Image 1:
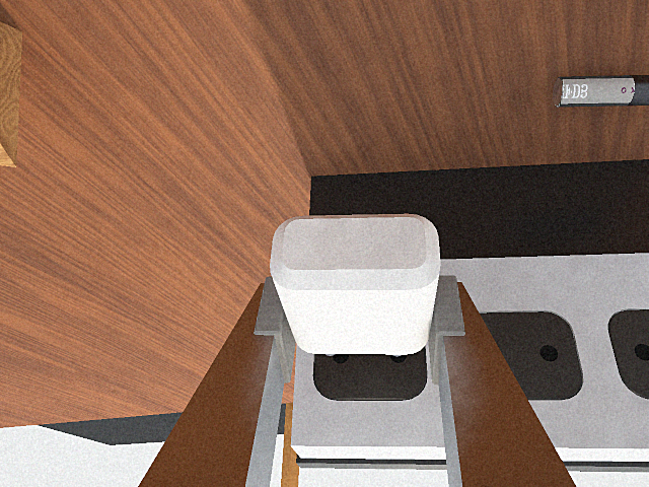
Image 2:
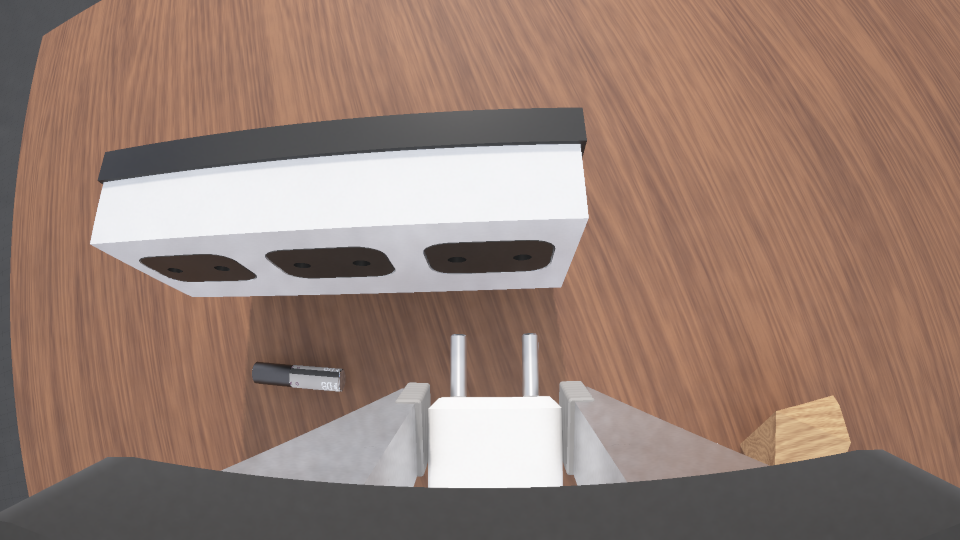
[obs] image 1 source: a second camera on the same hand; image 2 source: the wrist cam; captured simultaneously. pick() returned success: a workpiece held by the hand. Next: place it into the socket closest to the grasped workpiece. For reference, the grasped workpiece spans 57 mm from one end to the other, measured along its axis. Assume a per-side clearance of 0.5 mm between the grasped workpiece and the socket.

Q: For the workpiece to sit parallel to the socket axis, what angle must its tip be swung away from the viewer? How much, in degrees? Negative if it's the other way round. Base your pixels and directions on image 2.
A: 1
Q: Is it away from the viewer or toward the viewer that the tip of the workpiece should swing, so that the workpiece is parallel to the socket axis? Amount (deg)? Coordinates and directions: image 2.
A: 1° away
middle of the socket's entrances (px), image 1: (369, 355)
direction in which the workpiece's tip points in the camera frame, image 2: [0.00, -0.96, 0.28]
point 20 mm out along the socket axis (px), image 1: (366, 332)
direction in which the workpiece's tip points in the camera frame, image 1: [0.10, 0.54, 0.84]
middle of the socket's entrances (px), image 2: (489, 258)
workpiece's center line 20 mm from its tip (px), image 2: (494, 409)
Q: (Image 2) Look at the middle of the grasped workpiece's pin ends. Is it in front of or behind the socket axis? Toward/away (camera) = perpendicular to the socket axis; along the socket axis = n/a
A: in front
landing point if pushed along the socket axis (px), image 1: (367, 374)
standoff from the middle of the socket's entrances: 23.5 mm
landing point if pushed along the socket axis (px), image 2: (491, 251)
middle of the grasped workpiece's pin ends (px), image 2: (494, 334)
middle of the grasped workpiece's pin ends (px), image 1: (363, 349)
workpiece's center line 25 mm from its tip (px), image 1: (359, 312)
